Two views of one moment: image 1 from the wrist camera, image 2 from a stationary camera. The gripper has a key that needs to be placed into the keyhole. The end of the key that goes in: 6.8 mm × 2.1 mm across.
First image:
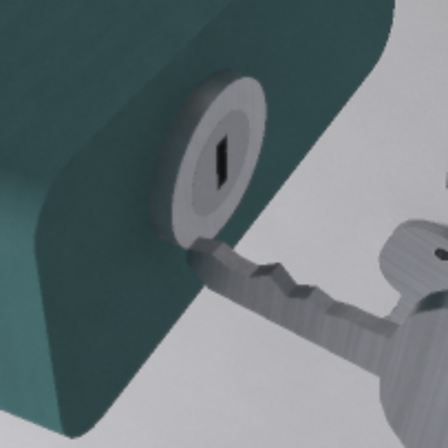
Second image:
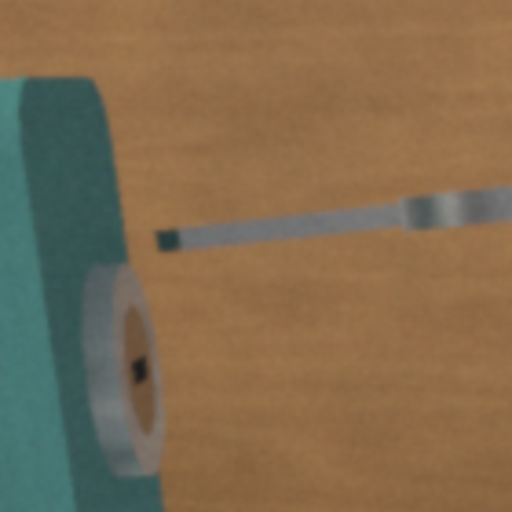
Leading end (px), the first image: (192, 249)
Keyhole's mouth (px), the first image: (221, 162)
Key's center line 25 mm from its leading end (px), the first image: (396, 353)
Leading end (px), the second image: (159, 241)
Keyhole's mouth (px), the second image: (139, 370)
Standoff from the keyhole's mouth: 4 mm
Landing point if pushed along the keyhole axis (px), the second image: (119, 243)
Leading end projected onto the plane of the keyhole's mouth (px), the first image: (162, 237)
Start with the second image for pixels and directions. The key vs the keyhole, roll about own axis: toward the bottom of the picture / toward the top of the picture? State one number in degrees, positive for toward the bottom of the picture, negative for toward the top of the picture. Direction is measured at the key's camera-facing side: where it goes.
-2
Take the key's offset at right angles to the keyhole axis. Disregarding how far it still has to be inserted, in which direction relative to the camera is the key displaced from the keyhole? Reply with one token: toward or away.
toward
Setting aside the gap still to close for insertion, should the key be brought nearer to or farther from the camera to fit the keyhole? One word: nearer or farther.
farther
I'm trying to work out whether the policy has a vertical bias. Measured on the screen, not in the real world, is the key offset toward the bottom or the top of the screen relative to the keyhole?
Top
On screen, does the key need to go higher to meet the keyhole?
No
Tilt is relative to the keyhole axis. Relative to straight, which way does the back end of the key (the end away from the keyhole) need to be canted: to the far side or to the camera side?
Far side
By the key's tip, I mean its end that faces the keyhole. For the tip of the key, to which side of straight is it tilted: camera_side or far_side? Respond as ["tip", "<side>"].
["tip", "far_side"]
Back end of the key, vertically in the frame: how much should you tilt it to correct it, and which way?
3°, down
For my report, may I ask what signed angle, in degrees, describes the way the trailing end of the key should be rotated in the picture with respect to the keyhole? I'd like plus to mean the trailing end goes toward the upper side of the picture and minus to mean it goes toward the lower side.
-3°
